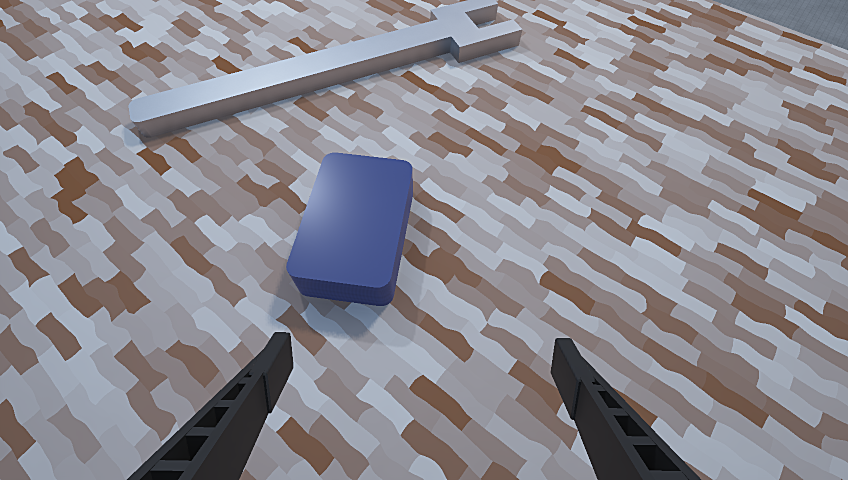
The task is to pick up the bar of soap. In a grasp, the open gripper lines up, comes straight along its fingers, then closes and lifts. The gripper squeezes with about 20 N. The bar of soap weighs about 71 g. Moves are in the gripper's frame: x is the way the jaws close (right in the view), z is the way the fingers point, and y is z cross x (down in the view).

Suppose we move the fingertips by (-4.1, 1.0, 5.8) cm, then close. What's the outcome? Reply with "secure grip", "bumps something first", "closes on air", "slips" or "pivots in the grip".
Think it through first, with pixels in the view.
Open fingertips: (242, 293) and (424, 297)
Their height above the table: 2.2 cm
Way in: clear.
Between the pads: nothing. They close 0.3 cm short of it.
Answer: closes on air

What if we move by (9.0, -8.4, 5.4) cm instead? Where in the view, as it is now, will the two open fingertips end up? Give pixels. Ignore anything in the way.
(557, 78) and (779, 82)

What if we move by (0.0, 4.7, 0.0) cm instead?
(303, 462) and (536, 467)

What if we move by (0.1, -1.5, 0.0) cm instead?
(290, 308) and (559, 314)

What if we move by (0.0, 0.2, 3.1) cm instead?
(317, 307) and (529, 311)

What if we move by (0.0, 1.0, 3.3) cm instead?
(319, 324) and (526, 328)

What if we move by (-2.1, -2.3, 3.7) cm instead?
(263, 242) and (479, 246)
